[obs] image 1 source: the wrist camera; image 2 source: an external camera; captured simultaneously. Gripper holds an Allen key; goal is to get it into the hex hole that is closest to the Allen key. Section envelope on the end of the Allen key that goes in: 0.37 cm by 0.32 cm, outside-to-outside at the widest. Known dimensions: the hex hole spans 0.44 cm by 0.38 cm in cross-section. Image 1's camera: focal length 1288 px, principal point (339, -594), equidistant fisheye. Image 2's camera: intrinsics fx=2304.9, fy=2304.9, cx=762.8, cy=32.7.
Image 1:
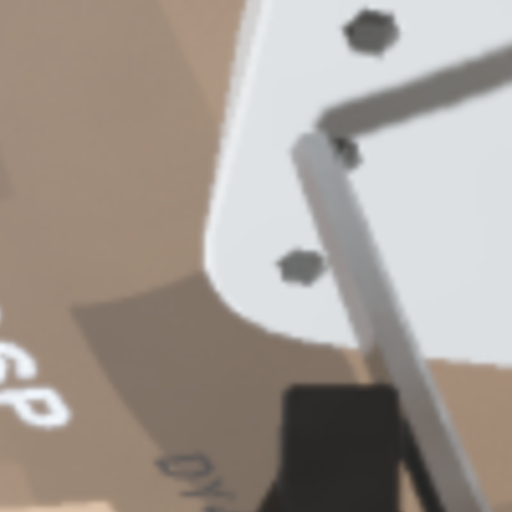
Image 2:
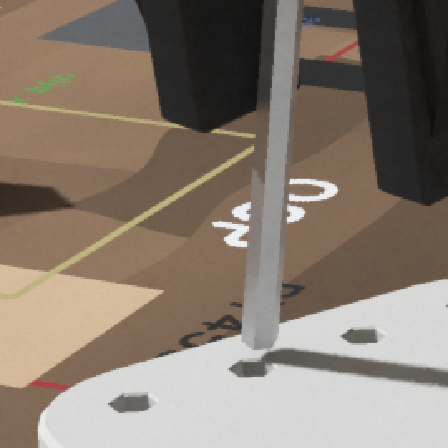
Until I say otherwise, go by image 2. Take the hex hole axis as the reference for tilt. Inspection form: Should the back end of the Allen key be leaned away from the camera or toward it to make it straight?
The back end should be leaned 14.6° away from the camera.
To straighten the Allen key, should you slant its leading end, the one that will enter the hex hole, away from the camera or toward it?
toward
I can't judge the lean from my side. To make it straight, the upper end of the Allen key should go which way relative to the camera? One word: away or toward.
away
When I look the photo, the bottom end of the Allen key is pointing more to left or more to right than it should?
left
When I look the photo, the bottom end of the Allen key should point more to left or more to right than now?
right
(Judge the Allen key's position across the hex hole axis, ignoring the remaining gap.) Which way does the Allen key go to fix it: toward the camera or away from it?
Toward the camera, 3 mm.
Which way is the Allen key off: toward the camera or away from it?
Away from the camera, 3 mm.
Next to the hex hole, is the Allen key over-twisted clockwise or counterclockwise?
counterclockwise
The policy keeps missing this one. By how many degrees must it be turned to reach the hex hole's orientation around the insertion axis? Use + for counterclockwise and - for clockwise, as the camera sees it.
-13.9°
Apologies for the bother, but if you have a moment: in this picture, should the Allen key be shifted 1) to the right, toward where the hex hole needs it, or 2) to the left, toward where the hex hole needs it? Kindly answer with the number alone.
2
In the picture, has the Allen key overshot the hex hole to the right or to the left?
It has overshot to the right.
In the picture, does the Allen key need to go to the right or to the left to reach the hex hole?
It needs to go to the left.
